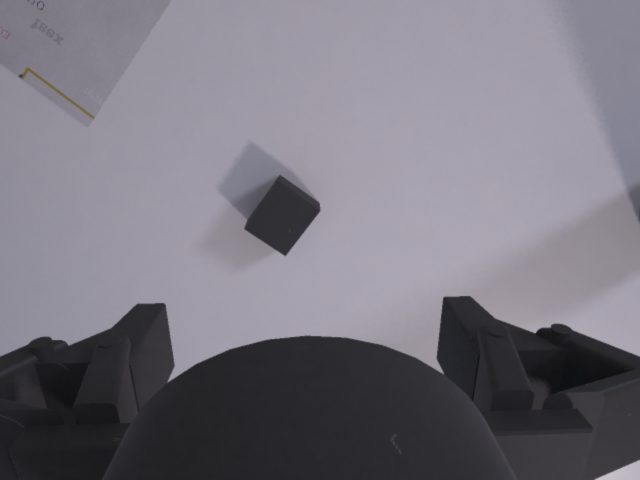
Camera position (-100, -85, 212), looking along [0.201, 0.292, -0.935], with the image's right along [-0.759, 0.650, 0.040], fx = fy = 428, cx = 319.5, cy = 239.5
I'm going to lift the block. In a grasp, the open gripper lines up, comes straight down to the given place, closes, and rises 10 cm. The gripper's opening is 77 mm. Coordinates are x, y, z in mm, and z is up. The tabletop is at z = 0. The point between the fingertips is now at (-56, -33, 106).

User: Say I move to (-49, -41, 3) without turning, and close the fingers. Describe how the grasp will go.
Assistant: It's held firmly, and lifts cleanly.

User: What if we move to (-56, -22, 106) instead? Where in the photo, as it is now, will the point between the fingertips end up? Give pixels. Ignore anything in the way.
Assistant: (331, 356)

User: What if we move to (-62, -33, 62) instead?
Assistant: (316, 259)

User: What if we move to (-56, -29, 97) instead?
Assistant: (314, 325)

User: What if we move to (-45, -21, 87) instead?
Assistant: (303, 343)
